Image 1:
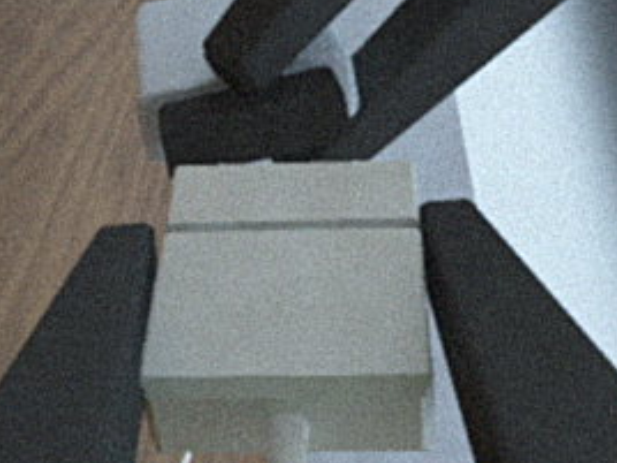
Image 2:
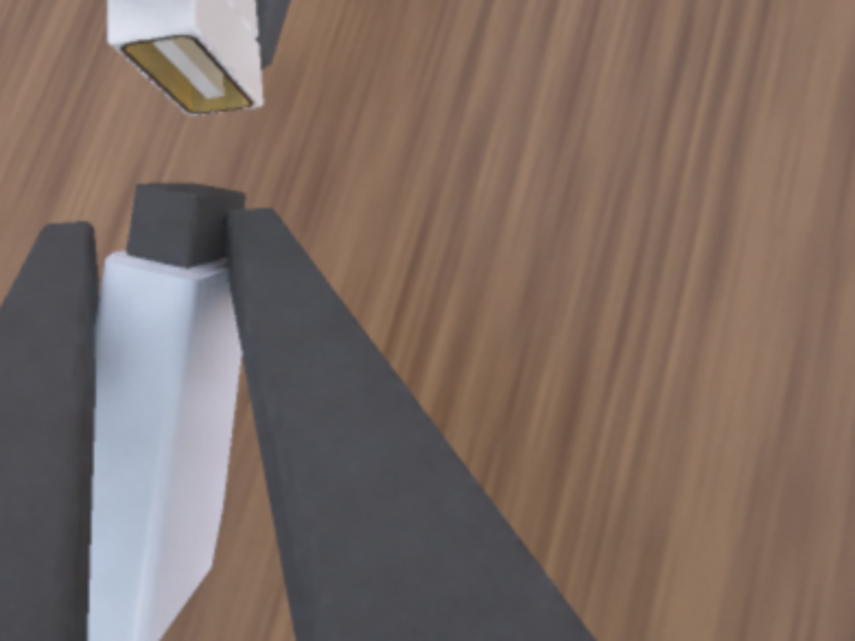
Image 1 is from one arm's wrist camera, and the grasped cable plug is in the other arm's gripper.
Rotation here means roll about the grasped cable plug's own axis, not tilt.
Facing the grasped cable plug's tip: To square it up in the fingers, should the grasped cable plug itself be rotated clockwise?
No
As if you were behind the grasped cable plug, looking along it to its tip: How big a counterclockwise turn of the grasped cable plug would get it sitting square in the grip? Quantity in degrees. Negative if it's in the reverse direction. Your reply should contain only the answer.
-18
